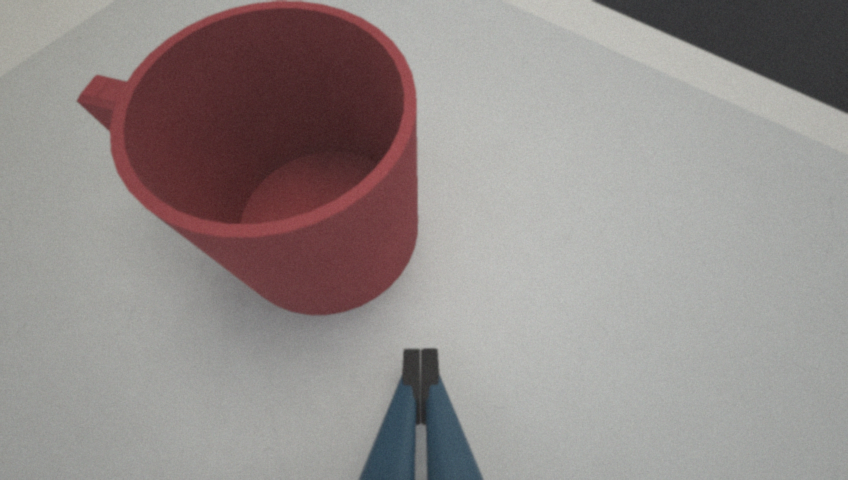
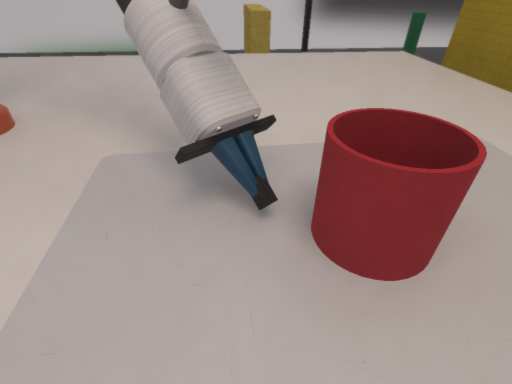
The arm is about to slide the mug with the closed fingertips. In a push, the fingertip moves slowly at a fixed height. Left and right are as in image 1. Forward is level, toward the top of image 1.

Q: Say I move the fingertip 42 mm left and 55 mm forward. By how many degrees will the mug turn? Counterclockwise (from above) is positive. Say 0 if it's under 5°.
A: 0
